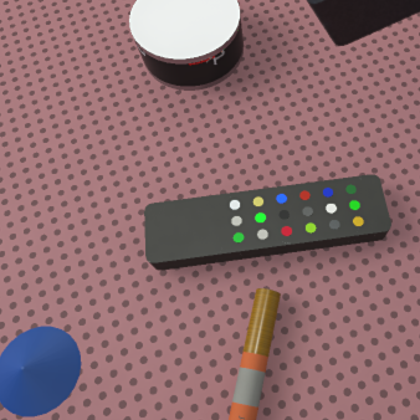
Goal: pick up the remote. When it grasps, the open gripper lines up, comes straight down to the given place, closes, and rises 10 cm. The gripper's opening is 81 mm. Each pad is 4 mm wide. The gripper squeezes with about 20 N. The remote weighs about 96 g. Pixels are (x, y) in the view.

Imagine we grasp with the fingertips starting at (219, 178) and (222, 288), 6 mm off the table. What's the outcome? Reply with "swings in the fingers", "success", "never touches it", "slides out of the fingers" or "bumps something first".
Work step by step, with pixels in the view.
Way in: clear.
The fingers overlap it by 11 mm from their tips.
Width at the pads: 42 mm
Once gripped, the pads press on it head-on.
Weight: about 96 g
Center of mass: (266, 222), 32 mm horizontally from the middle of where it's gripped
The pads can hold that.
Answer: success
